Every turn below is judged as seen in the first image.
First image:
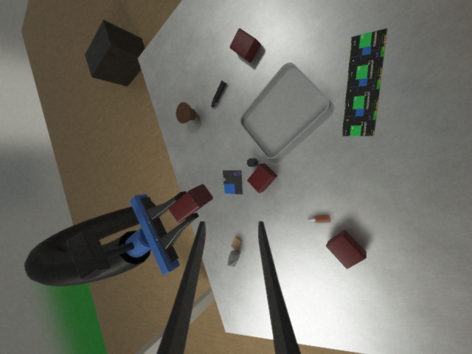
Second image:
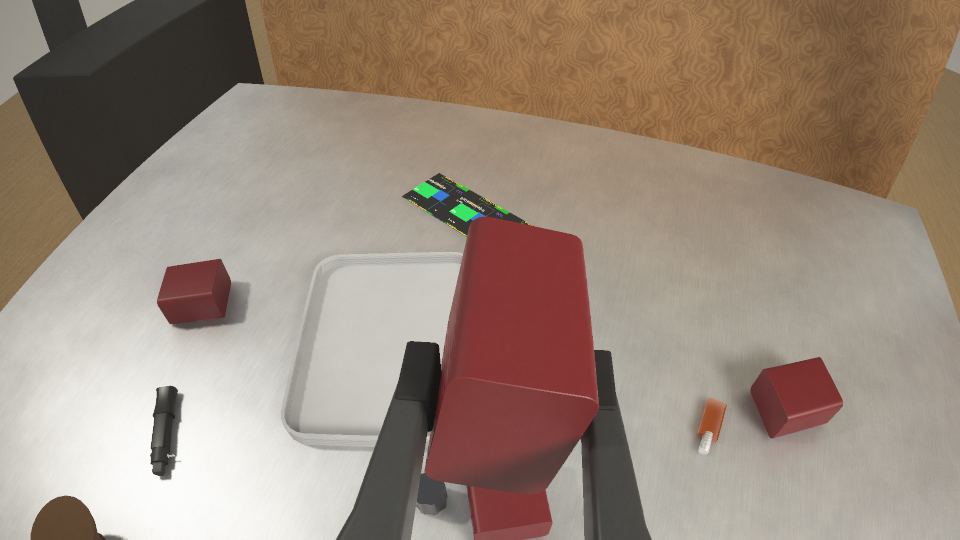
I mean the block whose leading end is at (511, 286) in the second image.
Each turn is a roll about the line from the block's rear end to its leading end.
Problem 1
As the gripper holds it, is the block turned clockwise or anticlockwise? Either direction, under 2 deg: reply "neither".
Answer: anticlockwise
